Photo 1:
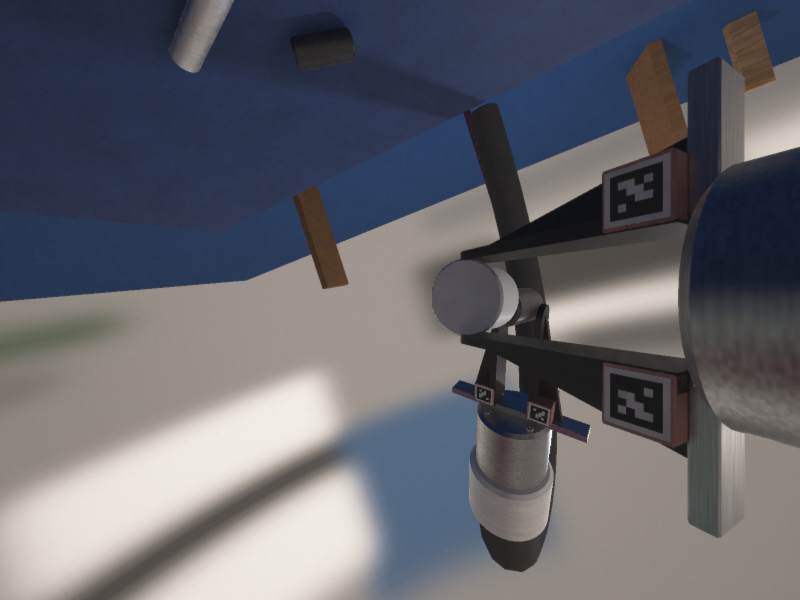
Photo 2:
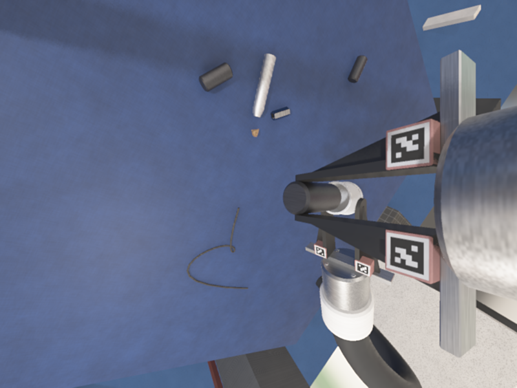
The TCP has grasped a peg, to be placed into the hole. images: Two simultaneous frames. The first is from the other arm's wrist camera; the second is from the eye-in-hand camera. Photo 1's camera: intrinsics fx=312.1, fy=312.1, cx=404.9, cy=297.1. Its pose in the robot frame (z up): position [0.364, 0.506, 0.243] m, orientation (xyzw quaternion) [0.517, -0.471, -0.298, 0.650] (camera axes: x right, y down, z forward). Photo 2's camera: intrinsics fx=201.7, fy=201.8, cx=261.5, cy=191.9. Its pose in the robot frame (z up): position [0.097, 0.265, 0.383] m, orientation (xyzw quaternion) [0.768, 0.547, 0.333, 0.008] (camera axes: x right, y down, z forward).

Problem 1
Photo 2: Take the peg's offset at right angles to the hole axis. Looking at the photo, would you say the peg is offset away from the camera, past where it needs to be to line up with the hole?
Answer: No
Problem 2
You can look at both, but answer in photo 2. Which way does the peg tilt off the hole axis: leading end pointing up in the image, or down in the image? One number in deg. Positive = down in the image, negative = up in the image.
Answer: -2
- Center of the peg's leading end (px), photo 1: (500, 307)
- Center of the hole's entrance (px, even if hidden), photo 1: (487, 297)
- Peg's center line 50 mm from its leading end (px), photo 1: (525, 304)
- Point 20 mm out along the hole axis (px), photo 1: (499, 297)
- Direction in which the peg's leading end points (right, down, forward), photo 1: [-0.61, 0.02, -0.79]
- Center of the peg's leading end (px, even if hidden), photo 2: (329, 196)
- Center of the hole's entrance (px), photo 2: (334, 197)
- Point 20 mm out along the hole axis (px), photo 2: (325, 197)
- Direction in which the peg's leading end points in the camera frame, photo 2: [0.72, 0.00, 0.70]
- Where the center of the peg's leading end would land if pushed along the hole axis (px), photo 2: (340, 197)
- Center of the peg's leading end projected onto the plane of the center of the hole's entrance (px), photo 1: (484, 309)
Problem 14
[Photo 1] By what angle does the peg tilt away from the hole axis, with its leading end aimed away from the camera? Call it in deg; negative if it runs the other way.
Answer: 2
